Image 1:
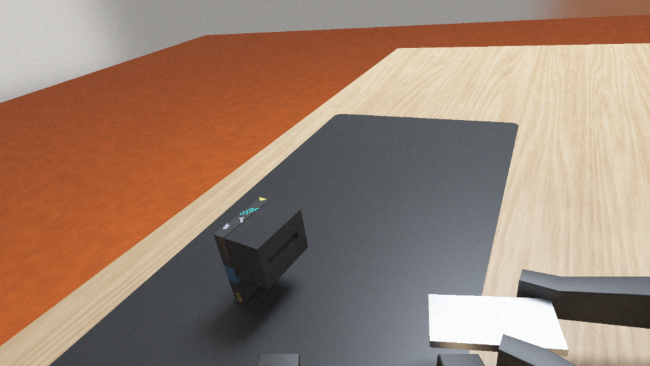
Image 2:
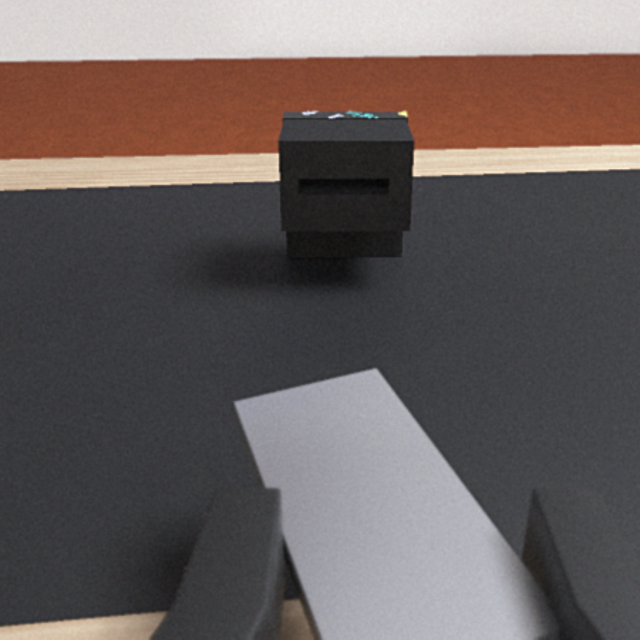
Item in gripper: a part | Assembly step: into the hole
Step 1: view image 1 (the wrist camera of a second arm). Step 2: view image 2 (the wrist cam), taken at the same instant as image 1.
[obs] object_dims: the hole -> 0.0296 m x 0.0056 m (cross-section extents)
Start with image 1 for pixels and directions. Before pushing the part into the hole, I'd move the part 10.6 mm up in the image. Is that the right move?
Not yet. Swing the part's back end 17° down in the image and 13° toward the camera, pivoting on its leading end. Then make that move, and guide it straight in.
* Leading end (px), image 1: x=428, y=319
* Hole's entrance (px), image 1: x=284, y=248
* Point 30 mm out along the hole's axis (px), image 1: x=324, y=262
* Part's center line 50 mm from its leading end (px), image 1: x=541, y=325
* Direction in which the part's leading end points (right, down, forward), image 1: [-0.97, 0.03, 0.24]
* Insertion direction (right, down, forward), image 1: [-0.84, -0.17, 0.52]
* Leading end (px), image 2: x=307, y=394
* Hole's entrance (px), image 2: x=343, y=186
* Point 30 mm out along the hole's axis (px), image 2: x=344, y=224
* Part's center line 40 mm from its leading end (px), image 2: x=400, y=562
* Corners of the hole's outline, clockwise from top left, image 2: x=297, y=178, x=389, y=178, x=389, y=194, x=297, y=194
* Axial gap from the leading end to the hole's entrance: 94.7 mm
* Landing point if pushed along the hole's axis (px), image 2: x=319, y=206
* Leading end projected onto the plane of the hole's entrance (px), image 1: x=278, y=265
